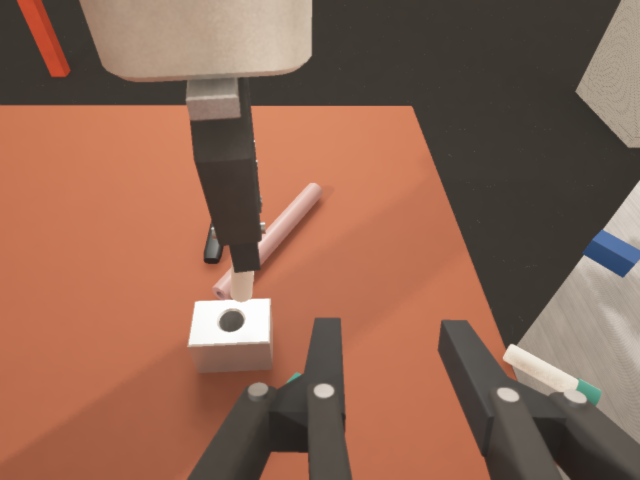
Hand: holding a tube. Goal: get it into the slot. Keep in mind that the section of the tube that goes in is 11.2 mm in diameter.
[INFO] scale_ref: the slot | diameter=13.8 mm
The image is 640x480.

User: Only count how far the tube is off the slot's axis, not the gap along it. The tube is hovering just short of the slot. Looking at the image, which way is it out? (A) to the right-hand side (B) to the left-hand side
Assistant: A
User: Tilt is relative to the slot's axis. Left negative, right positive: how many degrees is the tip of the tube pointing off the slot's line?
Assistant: -8°
